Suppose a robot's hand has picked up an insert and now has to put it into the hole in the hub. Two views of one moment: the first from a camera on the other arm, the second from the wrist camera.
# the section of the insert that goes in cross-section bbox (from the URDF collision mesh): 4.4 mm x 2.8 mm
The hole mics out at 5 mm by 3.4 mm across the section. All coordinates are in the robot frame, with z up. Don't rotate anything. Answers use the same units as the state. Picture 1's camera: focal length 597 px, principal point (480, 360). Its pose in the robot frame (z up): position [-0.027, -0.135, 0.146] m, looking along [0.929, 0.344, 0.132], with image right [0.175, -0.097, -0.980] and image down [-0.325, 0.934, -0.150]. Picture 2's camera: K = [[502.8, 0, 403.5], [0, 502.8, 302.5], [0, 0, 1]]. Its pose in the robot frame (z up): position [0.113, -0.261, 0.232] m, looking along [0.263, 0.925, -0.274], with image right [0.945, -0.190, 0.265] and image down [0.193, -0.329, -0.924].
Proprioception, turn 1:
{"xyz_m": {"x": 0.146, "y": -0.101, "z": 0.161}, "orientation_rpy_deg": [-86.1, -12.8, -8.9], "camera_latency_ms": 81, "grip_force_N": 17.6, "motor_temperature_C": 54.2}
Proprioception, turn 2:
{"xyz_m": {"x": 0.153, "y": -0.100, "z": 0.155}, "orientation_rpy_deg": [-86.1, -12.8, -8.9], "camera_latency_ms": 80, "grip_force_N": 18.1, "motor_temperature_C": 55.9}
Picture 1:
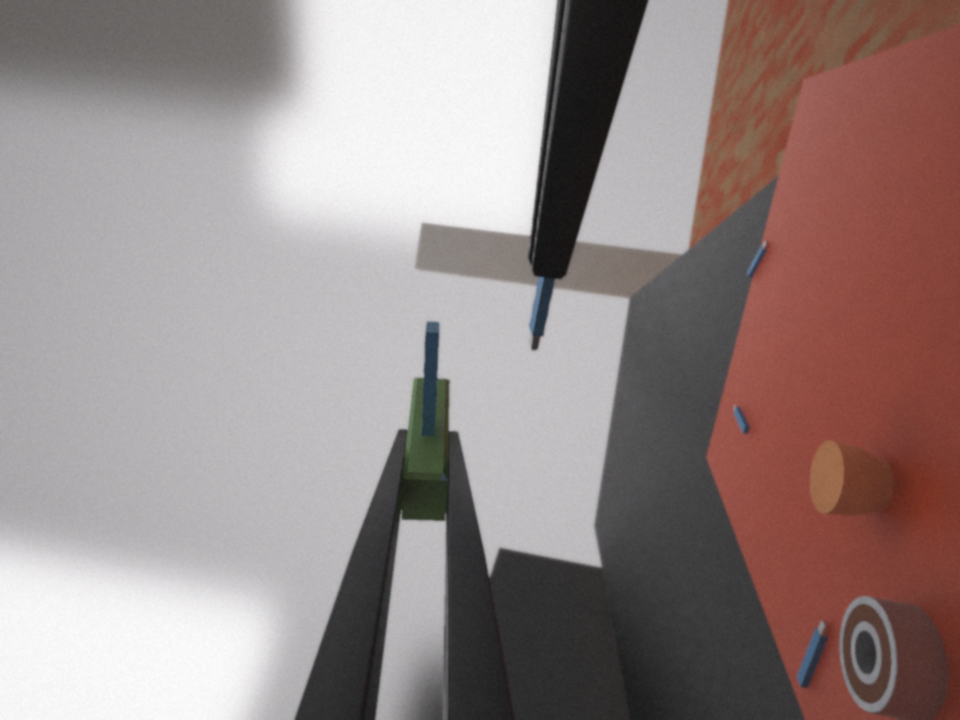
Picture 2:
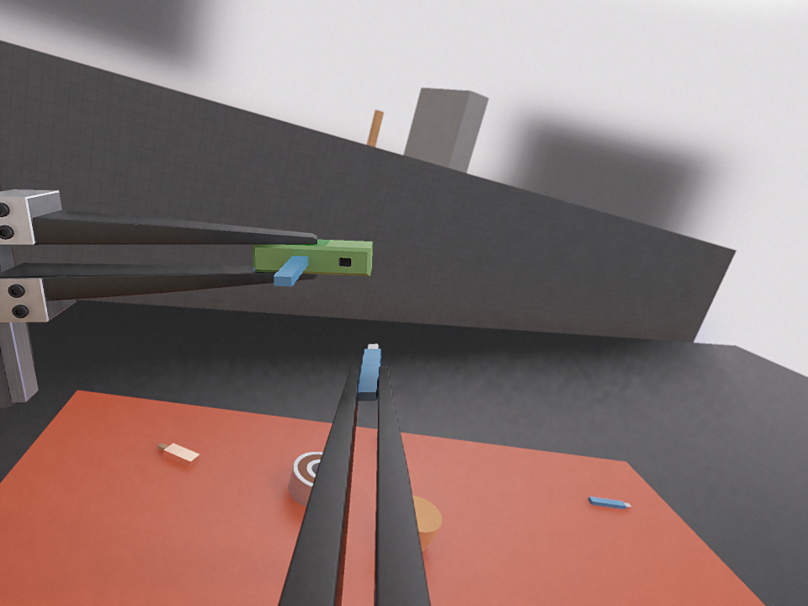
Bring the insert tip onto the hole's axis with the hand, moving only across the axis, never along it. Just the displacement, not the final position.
{"x": -0.020, "y": 0.003, "z": 0.029}

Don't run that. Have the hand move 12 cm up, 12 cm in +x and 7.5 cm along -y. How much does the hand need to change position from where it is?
{"x": 0.120, "y": -0.075, "z": 0.120}

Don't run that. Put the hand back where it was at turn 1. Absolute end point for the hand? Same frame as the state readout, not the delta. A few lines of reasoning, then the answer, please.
Now at {"x": 0.153, "y": -0.100, "z": 0.155}
Move by {"x": -0.007, "y": -0.001, "z": 0.006}
x: 0.153 - 0.007 = 0.146
y: -0.100 - 0.001 = -0.101
z: 0.155 + 0.006 = 0.161
Answer: {"x": 0.146, "y": -0.101, "z": 0.161}
